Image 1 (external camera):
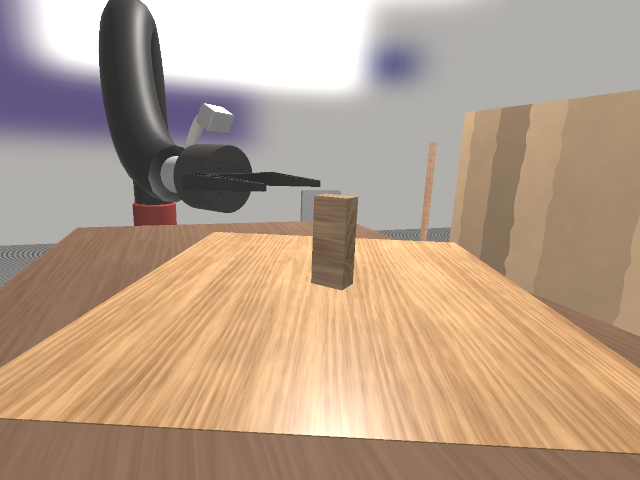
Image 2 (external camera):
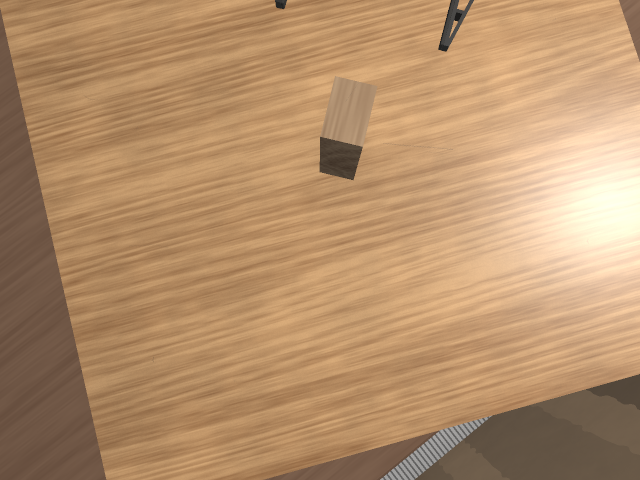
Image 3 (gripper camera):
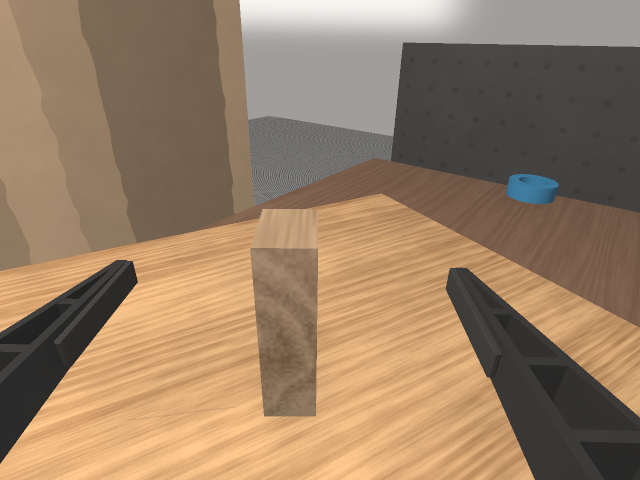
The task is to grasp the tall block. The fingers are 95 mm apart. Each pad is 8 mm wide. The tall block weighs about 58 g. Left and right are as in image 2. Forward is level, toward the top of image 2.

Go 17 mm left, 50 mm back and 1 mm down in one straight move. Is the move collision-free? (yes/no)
yes
